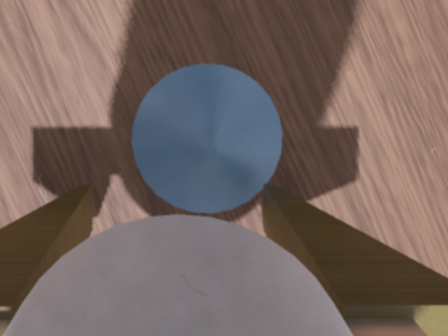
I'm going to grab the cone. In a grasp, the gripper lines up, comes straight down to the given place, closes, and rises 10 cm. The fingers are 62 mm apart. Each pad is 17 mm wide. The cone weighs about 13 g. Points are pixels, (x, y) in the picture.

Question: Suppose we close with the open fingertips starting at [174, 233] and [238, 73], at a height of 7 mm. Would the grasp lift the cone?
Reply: No.
